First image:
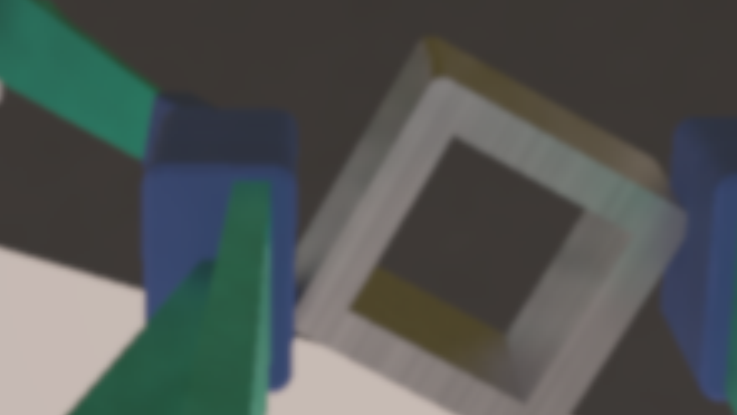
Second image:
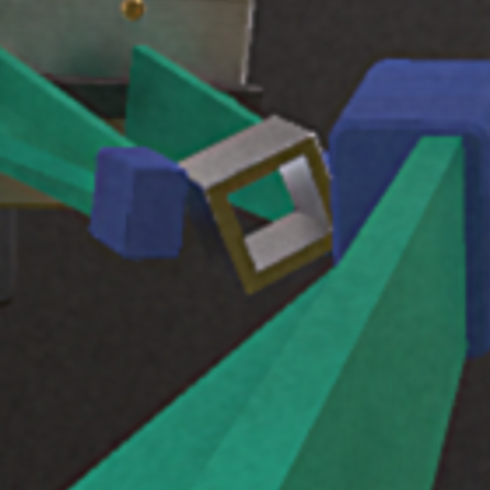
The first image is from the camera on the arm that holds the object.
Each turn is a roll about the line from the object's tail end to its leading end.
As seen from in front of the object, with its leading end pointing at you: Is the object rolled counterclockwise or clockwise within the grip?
counterclockwise
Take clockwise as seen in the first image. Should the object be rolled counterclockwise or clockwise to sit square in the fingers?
counterclockwise
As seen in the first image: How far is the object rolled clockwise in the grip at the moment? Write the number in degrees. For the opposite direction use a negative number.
28
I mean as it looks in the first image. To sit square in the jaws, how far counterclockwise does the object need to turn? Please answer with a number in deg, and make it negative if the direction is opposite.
28
